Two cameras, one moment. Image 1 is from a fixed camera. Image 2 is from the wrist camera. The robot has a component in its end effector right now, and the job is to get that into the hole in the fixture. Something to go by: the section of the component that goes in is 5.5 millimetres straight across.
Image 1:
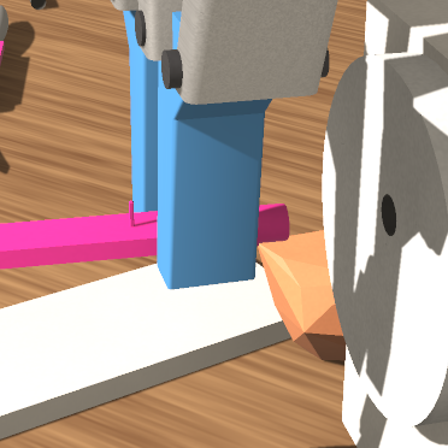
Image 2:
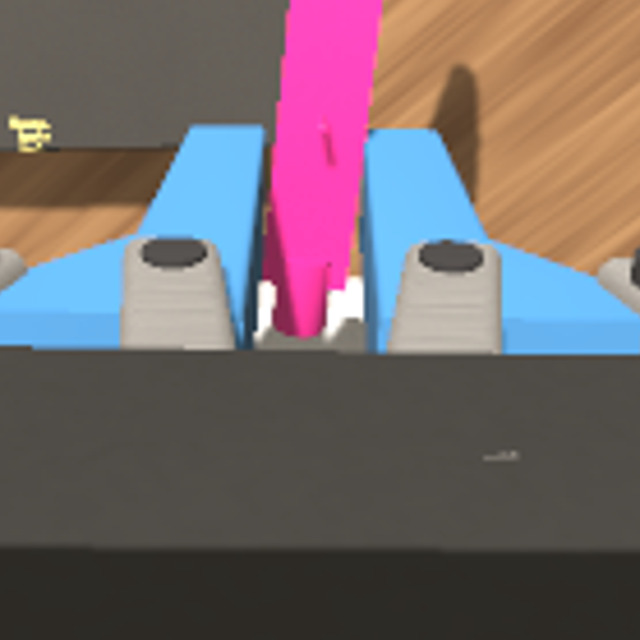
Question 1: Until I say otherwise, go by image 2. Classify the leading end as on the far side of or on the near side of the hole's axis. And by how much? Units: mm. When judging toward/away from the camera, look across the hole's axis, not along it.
far side, 0.1 mm
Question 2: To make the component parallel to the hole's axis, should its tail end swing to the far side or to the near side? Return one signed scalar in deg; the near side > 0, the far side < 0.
1.0
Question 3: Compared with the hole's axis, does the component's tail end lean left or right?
right
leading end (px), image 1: [285, 221]
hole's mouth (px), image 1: [388, 215]
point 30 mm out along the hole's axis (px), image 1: [189, 236]
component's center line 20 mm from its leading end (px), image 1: [147, 233]
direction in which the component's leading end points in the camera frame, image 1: [0.97, -0.07, 0.23]
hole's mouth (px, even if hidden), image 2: [278, 458]
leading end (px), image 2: [298, 325]
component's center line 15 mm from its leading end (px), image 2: [314, 184]
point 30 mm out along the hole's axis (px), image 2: [285, 188]
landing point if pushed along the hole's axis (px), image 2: [294, 457]
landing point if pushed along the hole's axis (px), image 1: [384, 211]
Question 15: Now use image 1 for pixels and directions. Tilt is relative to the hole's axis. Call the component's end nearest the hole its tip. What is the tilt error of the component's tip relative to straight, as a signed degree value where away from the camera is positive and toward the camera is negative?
-4.3°
